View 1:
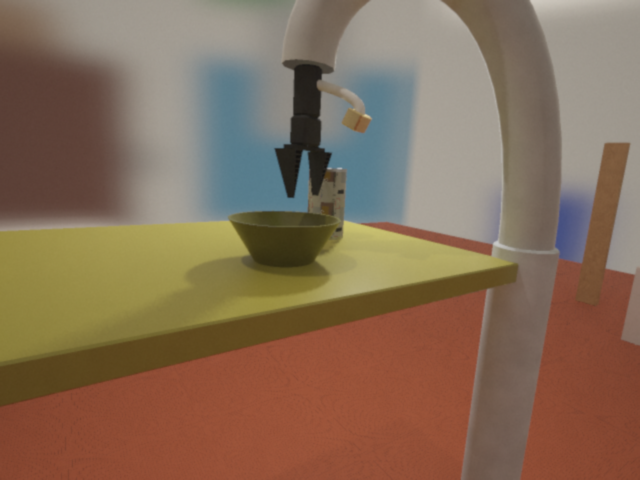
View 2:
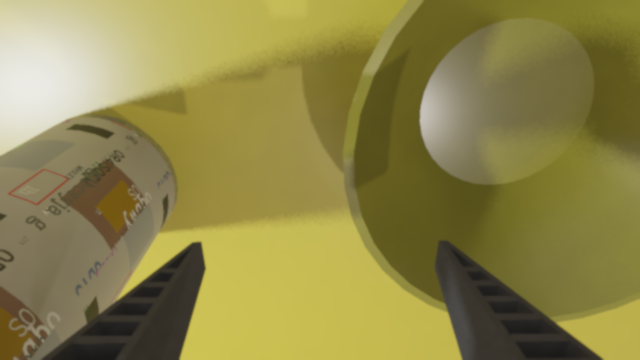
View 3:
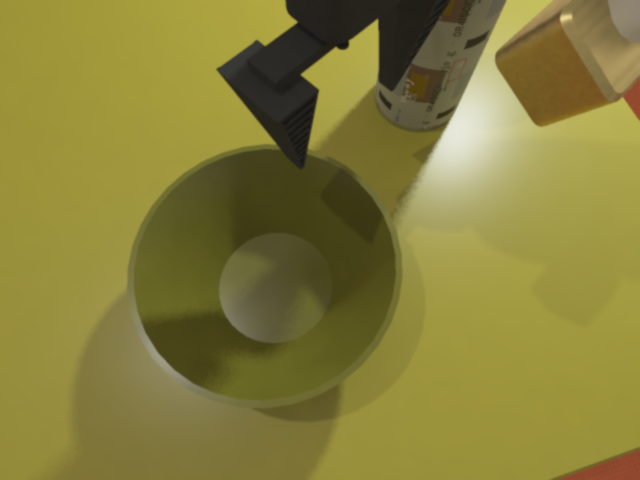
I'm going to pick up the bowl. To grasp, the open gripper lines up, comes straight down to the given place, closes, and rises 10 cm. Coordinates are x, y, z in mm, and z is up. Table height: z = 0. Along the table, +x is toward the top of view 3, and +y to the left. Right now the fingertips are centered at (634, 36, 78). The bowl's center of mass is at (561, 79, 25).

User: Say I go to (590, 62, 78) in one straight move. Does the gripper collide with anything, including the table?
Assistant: No.
